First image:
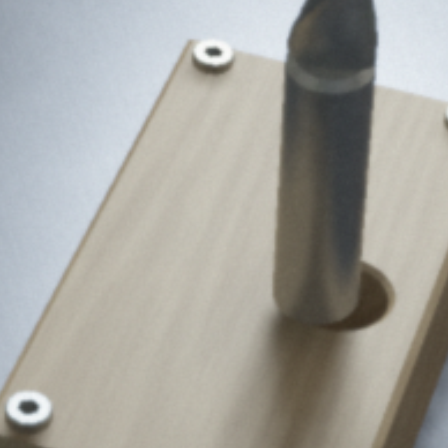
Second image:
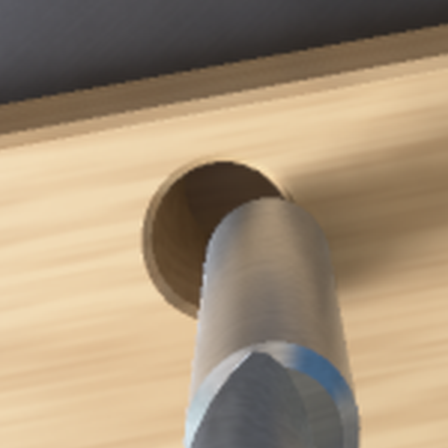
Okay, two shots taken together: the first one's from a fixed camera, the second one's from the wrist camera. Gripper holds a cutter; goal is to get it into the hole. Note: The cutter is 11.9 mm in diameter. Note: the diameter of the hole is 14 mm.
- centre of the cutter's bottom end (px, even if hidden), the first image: (315, 299)
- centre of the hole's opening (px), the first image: (339, 292)
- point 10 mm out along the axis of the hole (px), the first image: (346, 237)
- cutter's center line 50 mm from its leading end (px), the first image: (333, 23)
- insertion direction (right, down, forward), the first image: [-0.07, 0.82, 0.56]
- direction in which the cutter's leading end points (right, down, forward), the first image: [-0.03, 0.78, 0.62]
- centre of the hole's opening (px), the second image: (221, 237)
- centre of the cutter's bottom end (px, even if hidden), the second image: (268, 260)
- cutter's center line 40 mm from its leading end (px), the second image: (272, 416)
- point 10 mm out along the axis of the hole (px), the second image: (209, 265)
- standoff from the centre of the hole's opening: 1.7 mm
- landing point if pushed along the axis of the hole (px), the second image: (269, 255)
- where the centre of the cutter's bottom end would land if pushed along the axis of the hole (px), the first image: (313, 308)
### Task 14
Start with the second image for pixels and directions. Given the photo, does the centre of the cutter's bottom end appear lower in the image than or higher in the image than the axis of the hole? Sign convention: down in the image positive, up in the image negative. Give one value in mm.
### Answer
1.6
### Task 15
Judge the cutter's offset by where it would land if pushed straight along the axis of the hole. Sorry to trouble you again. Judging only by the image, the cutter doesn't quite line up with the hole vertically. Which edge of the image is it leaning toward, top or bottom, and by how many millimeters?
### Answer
Bottom, 1.6 mm
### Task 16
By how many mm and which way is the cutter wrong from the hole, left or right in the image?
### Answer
4.7 mm right
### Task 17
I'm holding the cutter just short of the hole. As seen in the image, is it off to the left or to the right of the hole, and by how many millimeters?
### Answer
To the right, 4.7 mm
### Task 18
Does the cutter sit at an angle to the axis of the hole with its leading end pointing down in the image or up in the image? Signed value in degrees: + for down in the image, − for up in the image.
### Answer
0
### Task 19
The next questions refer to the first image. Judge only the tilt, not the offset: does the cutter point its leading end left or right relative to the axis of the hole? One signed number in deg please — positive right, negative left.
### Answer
2
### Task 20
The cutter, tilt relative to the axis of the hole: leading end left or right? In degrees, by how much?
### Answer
right, 2°
